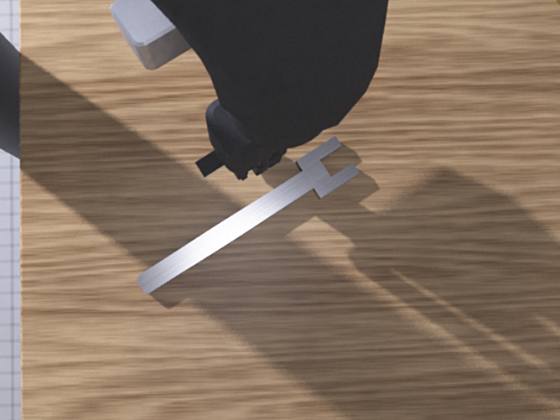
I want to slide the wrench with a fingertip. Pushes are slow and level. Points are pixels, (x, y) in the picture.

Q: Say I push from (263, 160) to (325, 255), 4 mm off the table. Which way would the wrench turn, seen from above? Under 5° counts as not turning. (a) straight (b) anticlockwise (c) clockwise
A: c
